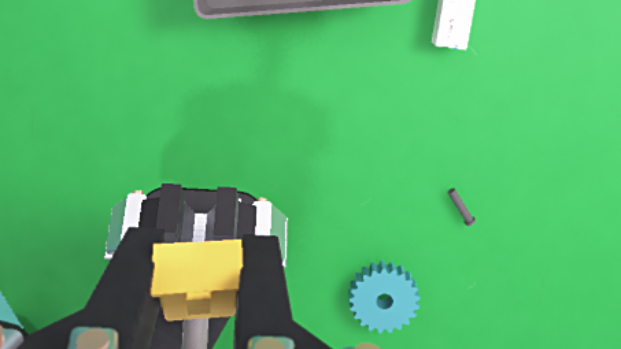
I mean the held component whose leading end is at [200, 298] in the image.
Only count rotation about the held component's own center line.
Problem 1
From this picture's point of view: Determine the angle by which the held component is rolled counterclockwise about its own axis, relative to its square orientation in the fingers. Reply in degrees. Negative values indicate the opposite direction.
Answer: +7
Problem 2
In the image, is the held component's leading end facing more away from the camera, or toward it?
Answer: Away
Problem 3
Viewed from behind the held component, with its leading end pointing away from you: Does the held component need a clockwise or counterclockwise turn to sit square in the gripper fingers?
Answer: Clockwise
